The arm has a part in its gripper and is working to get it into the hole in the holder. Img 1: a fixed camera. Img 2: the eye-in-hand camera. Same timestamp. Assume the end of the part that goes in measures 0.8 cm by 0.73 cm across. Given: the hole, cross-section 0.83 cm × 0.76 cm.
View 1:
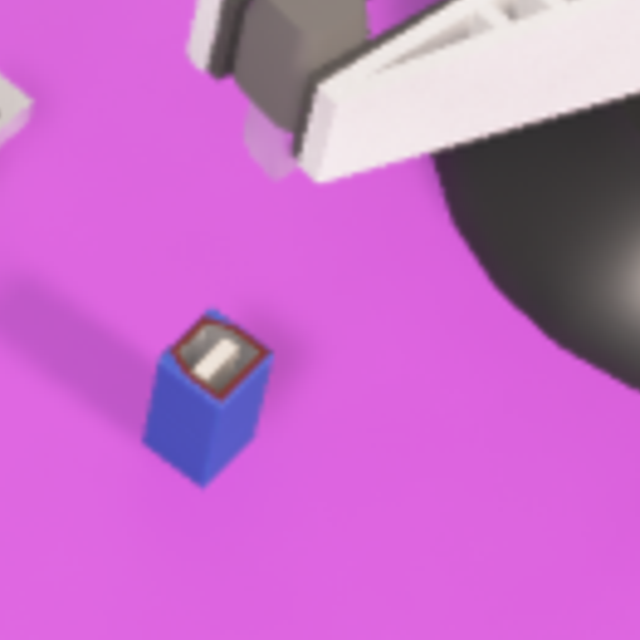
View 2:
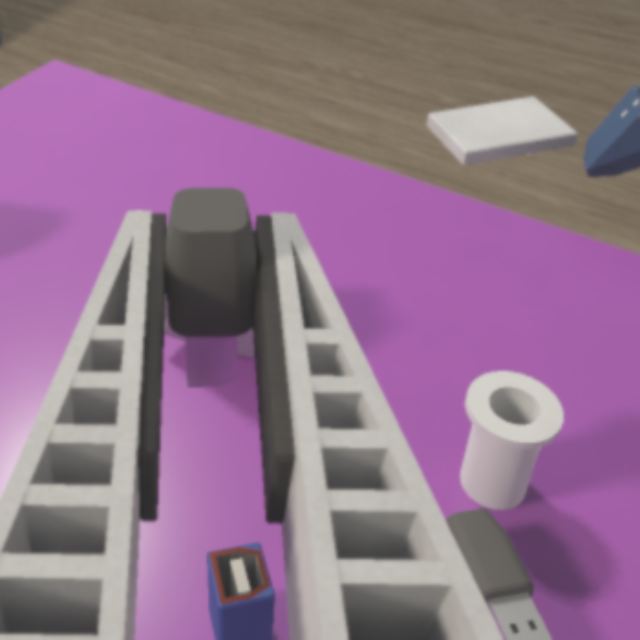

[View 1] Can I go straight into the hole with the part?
No. Roll the part 11.2° counterclockwise, as seen from its back end. Shift the part 2.2 mm left and 4.0 mm away from the camera. Then slide it straight in.
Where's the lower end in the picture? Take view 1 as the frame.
(280, 145)
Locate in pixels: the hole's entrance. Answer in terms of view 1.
(216, 355)
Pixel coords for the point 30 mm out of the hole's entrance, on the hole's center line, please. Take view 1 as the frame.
(244, 223)
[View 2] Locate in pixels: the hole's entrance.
(240, 573)
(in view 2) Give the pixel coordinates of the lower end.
(211, 367)
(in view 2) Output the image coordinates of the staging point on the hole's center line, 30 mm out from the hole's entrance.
(240, 471)
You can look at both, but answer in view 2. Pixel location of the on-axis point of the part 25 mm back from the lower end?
(209, 237)
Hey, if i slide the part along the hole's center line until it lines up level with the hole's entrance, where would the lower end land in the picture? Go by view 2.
(217, 565)
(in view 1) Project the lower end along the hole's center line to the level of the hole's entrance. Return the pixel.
(228, 385)
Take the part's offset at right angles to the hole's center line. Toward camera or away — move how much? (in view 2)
1.5 mm toward the camera.
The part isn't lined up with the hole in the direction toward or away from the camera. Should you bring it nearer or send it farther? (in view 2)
Nearer
